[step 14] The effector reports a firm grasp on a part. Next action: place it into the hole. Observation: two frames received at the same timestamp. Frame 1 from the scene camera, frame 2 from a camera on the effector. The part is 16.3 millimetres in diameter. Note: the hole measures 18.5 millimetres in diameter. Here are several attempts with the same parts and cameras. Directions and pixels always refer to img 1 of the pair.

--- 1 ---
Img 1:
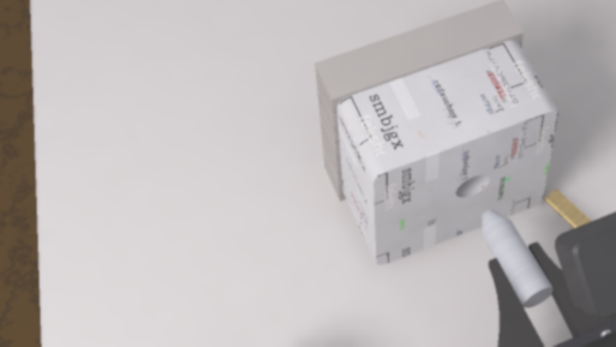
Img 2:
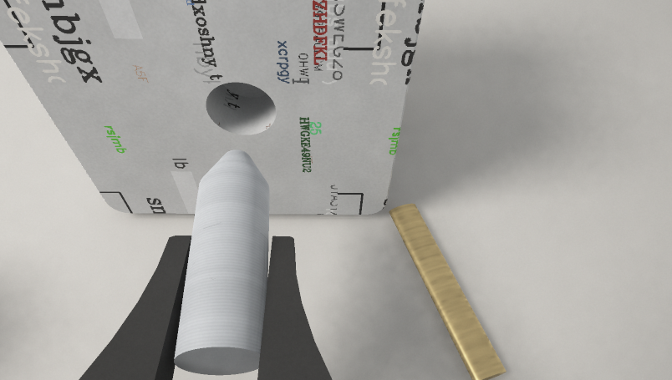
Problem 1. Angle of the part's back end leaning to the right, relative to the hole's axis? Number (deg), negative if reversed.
3.5
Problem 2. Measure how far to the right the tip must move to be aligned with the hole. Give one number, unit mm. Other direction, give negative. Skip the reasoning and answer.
-0.2
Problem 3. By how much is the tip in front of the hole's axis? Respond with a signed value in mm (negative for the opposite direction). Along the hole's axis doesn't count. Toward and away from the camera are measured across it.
-1.7

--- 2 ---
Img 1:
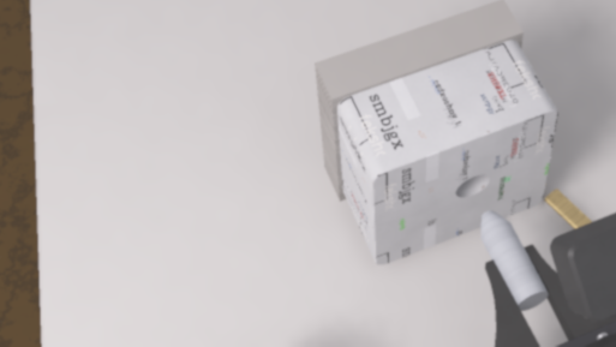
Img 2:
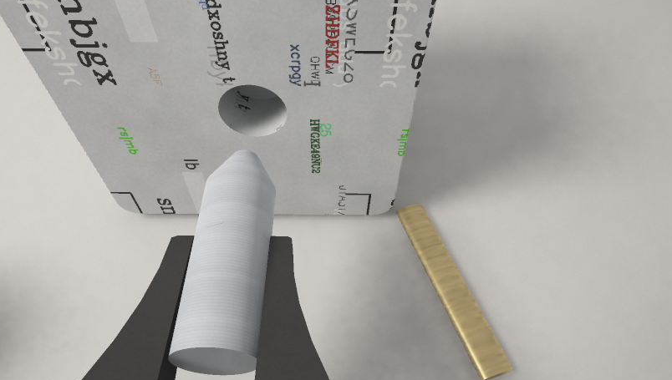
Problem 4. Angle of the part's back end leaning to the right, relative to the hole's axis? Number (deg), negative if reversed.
0.0
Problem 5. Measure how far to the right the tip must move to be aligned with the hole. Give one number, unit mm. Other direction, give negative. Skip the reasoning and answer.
0.0
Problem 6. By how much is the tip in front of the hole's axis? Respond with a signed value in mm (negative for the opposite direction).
0.0

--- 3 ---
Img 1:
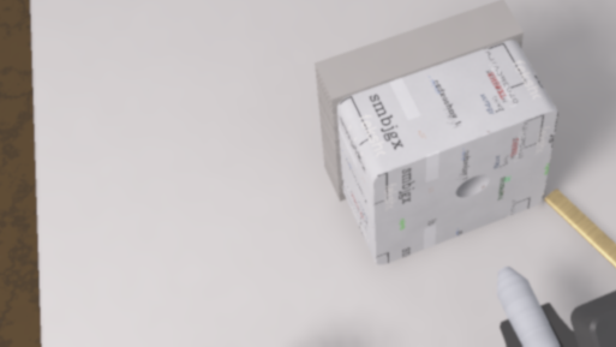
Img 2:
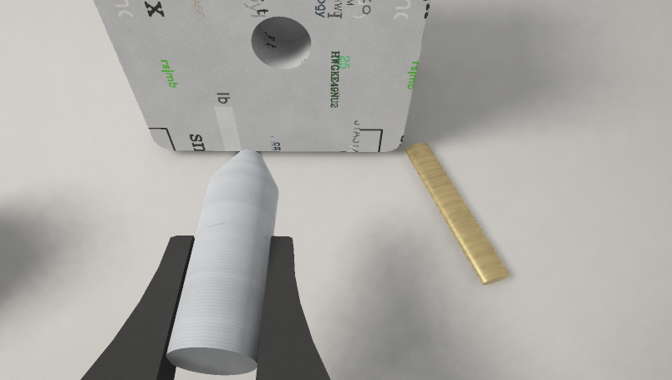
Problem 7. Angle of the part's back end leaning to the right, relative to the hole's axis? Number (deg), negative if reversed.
-1.7
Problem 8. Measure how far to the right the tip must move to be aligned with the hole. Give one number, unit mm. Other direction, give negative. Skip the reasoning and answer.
5.1
